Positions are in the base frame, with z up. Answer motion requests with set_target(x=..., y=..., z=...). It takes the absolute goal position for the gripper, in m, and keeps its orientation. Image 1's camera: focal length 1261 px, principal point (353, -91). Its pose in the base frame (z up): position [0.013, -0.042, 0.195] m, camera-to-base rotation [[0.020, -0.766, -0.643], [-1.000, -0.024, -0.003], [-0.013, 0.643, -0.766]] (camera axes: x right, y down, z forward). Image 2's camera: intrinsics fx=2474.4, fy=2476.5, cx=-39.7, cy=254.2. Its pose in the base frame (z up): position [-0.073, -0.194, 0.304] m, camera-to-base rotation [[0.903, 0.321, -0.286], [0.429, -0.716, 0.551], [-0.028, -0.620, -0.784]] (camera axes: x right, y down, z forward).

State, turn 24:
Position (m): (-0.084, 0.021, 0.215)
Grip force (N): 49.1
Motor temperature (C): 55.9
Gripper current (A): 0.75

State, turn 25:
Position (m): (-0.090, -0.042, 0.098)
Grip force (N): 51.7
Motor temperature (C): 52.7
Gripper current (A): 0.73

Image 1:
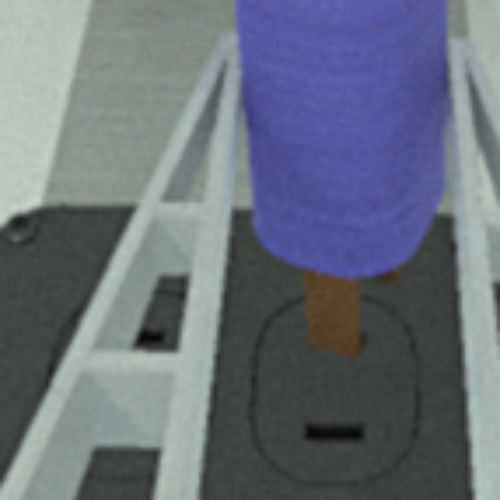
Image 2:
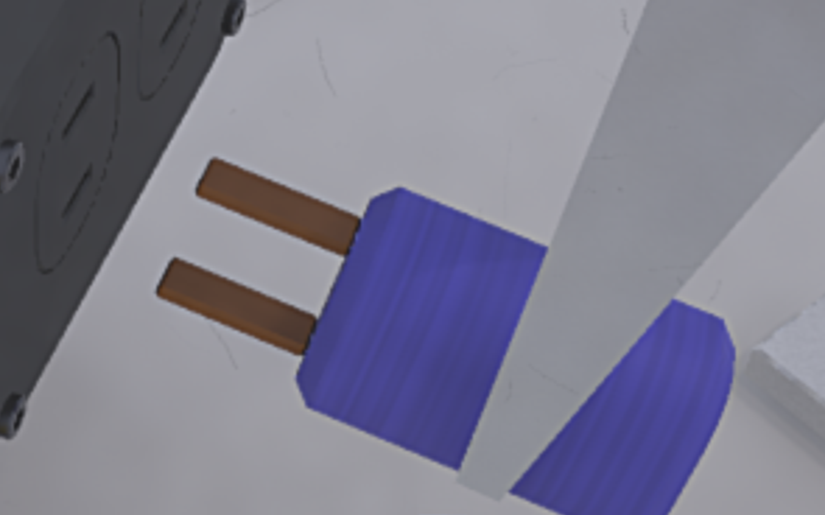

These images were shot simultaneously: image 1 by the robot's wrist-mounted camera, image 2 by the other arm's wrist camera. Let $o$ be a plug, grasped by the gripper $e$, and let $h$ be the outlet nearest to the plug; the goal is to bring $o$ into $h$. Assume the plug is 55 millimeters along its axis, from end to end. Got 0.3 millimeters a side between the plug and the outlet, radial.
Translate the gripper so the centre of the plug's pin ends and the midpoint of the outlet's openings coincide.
set_target(x=-0.103, y=-0.040, z=0.101)

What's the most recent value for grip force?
51.7 N

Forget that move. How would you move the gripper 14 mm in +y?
set_target(x=-0.090, y=-0.028, z=0.098)

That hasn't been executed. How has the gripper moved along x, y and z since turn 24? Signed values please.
(-0.006, -0.063, -0.117)
